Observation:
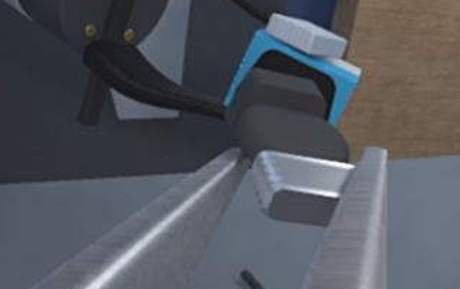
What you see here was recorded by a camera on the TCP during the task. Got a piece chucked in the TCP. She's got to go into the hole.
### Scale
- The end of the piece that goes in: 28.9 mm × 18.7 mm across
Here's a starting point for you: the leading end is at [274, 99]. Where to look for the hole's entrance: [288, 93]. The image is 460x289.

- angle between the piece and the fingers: 27°
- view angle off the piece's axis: 28°
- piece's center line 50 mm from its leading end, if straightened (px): [235, 145]
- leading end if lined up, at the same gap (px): [284, 98]
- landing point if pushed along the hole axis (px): [278, 94]
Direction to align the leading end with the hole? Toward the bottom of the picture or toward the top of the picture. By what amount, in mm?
up, 0.4 mm
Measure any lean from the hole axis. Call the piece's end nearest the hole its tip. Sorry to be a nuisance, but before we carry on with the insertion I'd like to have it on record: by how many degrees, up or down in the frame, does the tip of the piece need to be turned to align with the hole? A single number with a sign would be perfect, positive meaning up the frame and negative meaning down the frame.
-14°
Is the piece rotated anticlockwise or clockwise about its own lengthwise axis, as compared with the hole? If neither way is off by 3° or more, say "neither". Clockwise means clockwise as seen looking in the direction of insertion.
anticlockwise
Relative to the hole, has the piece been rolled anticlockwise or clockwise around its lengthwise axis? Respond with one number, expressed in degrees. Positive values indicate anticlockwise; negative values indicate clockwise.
+7
